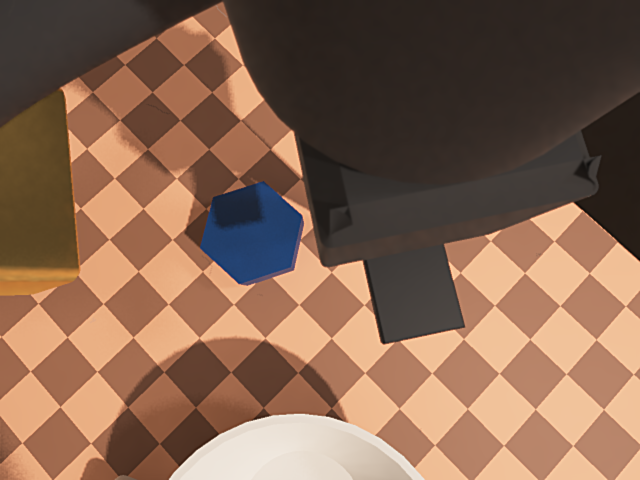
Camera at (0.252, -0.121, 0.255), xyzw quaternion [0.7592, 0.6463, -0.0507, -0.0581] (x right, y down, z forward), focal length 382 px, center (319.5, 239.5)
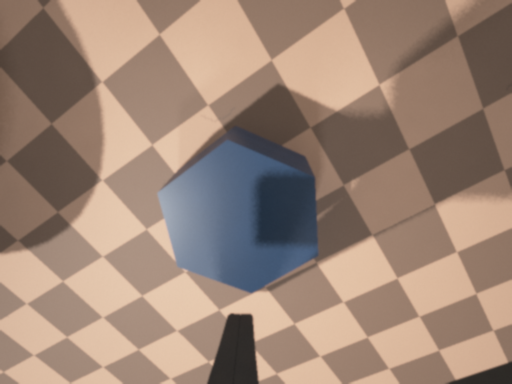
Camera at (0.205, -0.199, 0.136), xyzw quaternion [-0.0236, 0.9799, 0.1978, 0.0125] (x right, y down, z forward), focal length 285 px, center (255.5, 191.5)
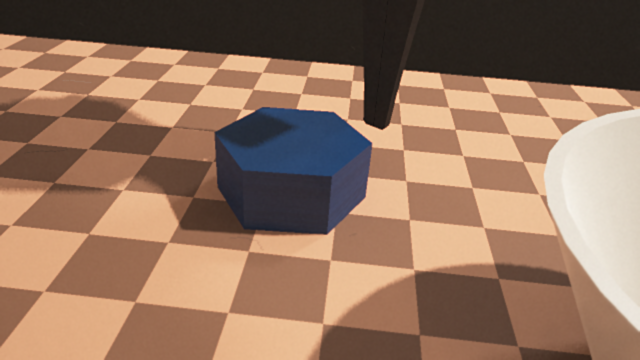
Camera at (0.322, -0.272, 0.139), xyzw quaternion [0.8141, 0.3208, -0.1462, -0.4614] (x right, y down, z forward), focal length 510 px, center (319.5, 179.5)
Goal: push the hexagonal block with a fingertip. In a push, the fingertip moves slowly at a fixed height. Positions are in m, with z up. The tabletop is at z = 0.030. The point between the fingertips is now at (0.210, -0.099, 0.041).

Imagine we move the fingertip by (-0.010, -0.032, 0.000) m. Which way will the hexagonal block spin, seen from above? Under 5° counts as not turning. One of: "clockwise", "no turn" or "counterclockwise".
counterclockwise

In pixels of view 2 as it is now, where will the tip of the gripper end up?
(268, 257)
